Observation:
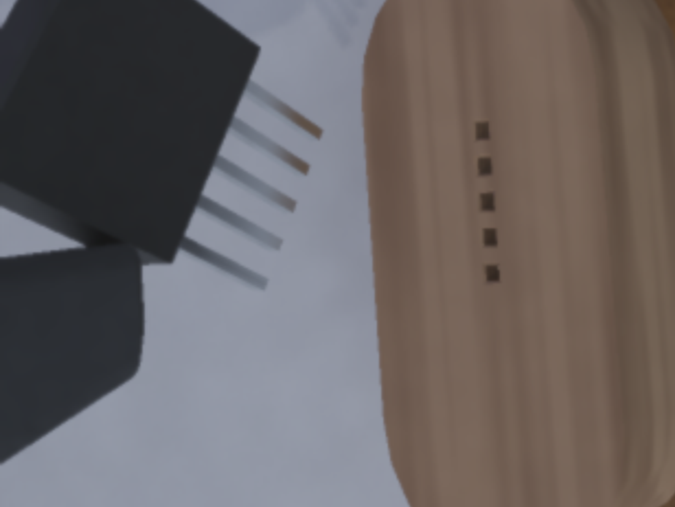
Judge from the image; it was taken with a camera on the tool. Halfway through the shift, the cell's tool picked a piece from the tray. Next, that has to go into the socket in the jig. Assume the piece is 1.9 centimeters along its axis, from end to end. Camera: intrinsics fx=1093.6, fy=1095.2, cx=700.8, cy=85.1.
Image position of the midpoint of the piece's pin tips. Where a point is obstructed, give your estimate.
[290, 207]

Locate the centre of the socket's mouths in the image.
[485, 201]

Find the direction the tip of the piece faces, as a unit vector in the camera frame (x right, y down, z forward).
[0.42, 0.50, 0.76]

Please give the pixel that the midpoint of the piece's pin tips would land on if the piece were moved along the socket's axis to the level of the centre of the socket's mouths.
[438, 190]

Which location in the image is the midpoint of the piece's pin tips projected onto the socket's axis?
[341, 221]

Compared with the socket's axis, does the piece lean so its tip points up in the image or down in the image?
down

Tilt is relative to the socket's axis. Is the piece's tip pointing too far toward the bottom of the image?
Yes

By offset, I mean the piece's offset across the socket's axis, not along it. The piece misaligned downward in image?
No

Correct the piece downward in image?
Yes

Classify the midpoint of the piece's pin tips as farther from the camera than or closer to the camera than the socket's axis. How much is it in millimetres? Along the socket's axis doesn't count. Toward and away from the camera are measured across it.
farther, 4.2 mm
